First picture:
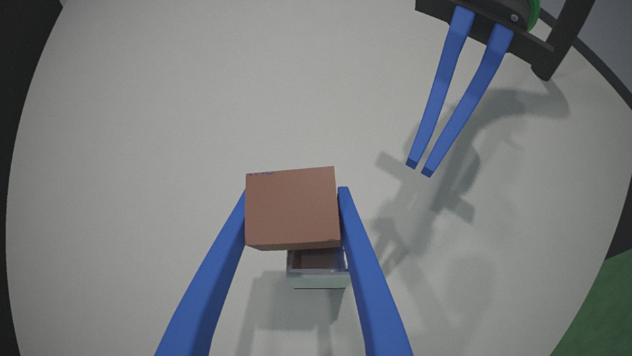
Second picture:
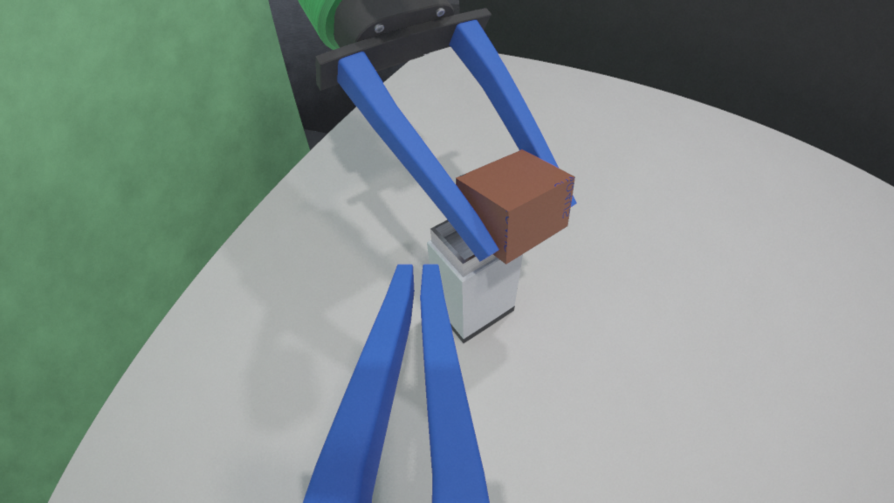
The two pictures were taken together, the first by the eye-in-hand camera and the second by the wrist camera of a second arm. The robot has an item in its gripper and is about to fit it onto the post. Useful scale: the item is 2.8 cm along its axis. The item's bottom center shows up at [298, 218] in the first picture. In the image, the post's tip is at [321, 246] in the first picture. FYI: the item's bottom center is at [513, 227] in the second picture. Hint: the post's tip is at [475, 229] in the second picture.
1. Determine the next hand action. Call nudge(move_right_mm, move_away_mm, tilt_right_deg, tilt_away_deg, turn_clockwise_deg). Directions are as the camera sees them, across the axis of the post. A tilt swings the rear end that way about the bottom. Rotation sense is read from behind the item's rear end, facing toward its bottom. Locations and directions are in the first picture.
nudge(10.7, -14.5, 5, 8, 3)
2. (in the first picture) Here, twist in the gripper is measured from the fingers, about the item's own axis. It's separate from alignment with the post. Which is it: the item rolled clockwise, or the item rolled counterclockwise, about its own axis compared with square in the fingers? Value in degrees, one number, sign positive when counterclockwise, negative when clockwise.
3
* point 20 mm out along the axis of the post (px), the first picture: [322, 236]
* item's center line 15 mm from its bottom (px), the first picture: [294, 211]
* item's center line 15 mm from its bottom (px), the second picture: [515, 200]
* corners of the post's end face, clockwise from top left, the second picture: [430, 228], [486, 199], [521, 230], [462, 264]
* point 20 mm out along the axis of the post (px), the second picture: [476, 198]
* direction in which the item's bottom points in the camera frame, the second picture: [0.05, 0.75, 0.66]
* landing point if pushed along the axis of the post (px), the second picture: [512, 235]
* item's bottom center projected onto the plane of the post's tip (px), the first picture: [299, 222]
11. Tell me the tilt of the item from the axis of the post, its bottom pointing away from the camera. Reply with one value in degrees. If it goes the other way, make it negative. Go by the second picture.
-9
